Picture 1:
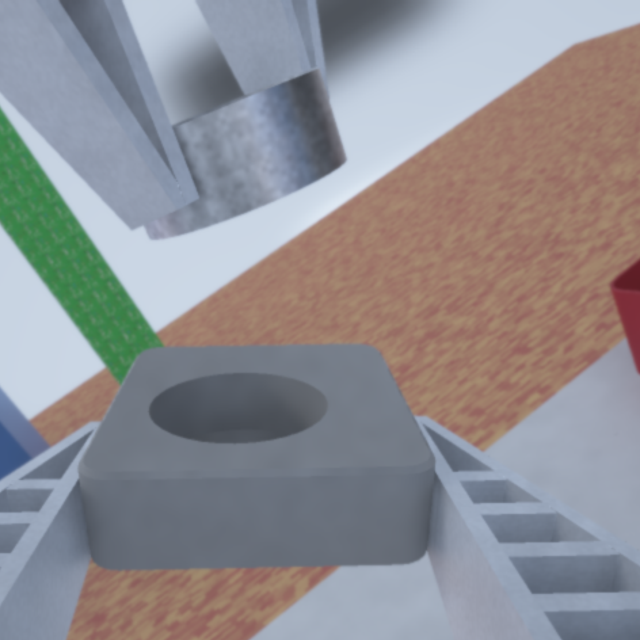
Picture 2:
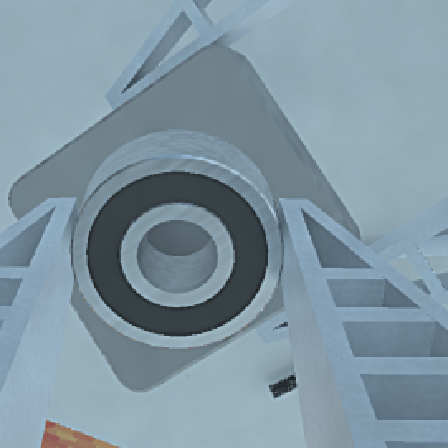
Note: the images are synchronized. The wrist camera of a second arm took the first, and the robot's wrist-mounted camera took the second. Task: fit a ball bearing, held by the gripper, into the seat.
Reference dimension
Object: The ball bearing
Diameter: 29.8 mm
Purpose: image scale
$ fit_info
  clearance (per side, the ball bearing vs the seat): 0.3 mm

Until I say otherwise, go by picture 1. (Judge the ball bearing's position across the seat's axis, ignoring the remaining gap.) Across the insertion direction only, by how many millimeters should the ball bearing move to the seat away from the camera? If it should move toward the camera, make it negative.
+6 mm
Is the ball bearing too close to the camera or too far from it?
Too close
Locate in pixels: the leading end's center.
(246, 197)
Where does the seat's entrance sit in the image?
(238, 403)
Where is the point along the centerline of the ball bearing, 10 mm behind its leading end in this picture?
(219, 124)
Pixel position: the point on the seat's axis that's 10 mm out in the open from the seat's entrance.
(236, 347)
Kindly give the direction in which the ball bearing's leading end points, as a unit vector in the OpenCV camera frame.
[0.35, 0.84, 0.41]
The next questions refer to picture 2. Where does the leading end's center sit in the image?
(178, 223)
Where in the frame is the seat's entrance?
(202, 226)
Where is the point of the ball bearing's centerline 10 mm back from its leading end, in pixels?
(177, 250)
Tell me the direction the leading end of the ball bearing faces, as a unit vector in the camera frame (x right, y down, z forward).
[0.00, -0.35, 0.94]
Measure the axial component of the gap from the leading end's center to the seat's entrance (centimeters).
3.4 cm
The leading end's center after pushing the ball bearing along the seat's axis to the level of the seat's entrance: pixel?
(220, 199)
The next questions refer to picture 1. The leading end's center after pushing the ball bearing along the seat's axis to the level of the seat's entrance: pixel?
(252, 418)
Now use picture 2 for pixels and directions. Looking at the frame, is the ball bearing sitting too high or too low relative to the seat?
Too high
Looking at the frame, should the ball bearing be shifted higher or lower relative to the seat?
Lower
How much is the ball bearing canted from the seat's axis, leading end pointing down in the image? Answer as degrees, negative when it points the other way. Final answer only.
-15
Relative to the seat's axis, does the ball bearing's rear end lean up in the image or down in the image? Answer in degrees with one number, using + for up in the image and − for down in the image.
-15
